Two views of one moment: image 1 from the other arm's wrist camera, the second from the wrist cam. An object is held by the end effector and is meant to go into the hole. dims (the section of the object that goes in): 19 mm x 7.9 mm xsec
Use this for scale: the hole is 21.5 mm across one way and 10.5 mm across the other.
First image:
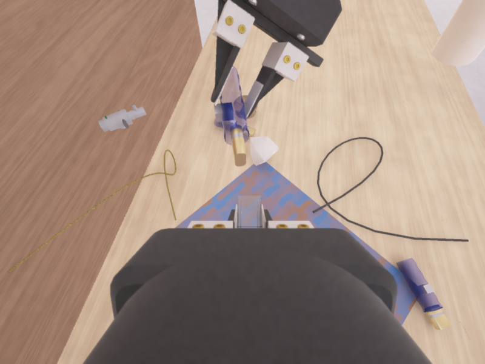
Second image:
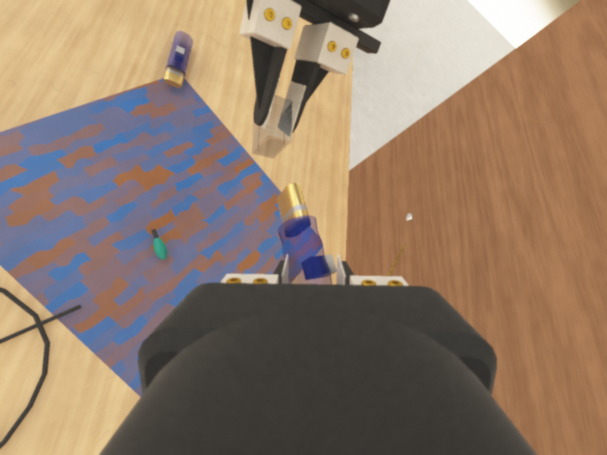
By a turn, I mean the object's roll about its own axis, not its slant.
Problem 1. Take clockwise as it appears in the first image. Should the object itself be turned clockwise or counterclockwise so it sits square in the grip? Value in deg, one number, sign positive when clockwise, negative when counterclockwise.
29
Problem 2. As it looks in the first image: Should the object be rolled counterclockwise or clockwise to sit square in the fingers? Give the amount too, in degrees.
Clockwise, 29°
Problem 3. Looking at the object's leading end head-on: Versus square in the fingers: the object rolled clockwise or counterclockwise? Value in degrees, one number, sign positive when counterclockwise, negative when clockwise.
29
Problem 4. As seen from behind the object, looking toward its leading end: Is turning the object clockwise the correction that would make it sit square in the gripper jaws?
No
